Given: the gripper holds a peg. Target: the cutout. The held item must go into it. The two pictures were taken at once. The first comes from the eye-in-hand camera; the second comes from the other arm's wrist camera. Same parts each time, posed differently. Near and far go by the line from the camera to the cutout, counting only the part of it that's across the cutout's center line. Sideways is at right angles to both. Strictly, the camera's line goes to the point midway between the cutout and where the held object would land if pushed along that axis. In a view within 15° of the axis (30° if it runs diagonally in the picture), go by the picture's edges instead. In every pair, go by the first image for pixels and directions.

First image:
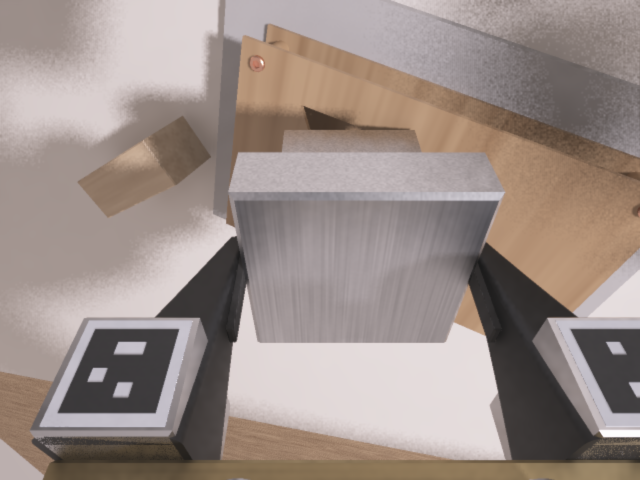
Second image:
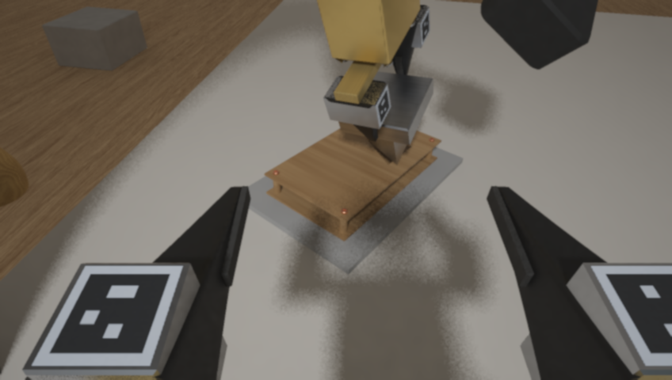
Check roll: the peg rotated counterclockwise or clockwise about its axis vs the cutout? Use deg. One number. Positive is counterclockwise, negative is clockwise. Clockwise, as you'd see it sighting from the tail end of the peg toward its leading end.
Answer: 12.2
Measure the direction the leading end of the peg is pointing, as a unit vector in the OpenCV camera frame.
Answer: [0.00, -0.70, 0.71]

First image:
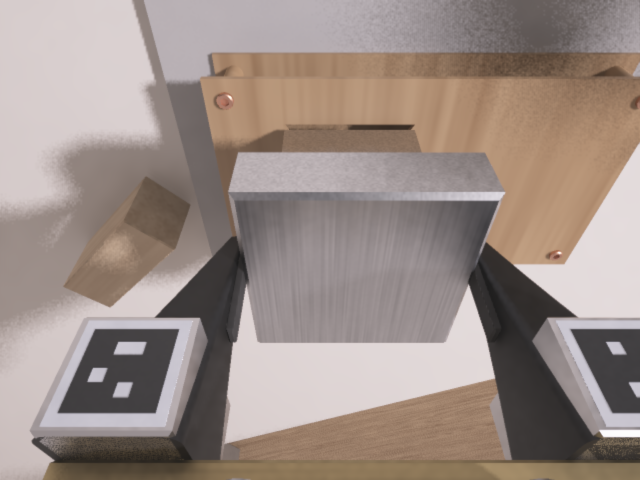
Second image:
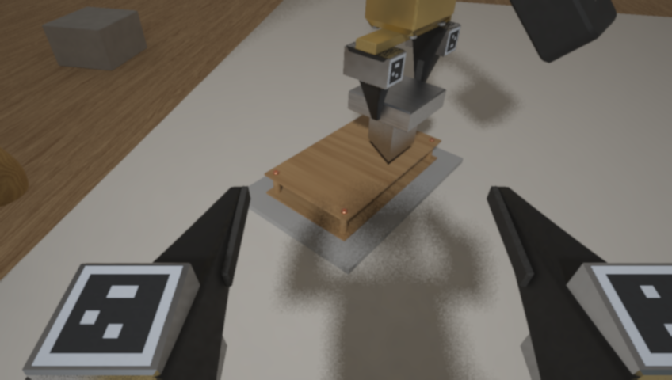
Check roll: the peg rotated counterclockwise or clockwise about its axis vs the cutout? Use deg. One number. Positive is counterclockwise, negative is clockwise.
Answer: 0.0
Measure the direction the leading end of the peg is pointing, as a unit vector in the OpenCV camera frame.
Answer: [0.00, -0.70, 0.71]
